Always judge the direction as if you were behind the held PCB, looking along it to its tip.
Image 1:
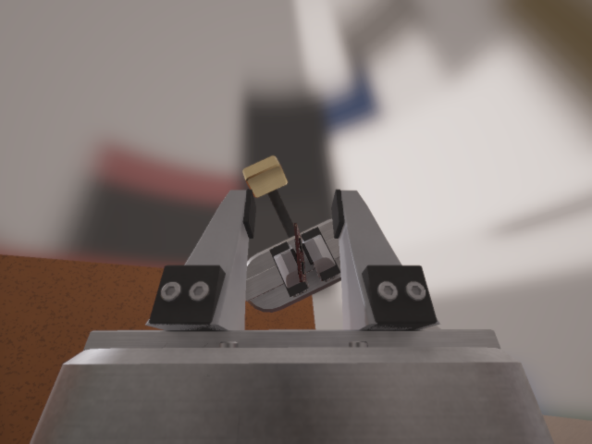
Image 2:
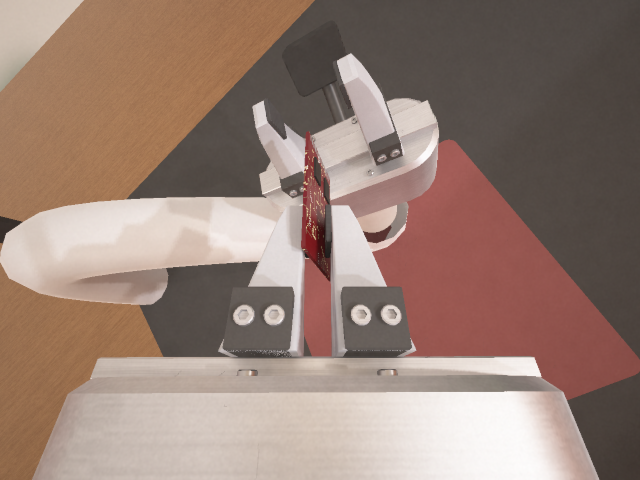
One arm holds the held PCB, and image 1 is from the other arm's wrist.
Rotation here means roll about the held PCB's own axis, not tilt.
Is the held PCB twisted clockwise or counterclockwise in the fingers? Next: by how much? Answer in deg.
Counterclockwise, 19°
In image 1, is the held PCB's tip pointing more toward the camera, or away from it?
Toward
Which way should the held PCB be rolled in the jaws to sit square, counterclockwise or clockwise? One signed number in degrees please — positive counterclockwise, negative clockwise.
-19
